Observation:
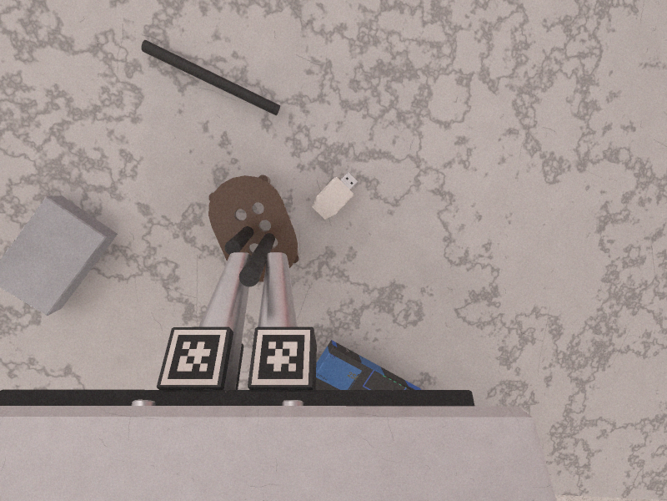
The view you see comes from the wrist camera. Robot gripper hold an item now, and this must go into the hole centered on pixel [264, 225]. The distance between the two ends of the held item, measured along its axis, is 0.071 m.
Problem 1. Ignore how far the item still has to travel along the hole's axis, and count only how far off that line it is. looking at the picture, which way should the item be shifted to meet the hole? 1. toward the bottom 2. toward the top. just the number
2

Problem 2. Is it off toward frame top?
No

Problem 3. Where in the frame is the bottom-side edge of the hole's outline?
(265, 231)

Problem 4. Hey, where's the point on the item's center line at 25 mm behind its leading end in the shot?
(264, 248)

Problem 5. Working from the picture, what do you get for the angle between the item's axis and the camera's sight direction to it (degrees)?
10

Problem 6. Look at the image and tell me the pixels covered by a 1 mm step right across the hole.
2.0

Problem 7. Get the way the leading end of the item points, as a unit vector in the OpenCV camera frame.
[-0.11, -0.18, 0.98]

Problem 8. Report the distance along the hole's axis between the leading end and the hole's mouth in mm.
Can't tell exactly when looking along the axis: roughly 0 to 18 mm. A look from the side would settle it.

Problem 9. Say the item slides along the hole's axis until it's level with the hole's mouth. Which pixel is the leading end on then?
(269, 237)
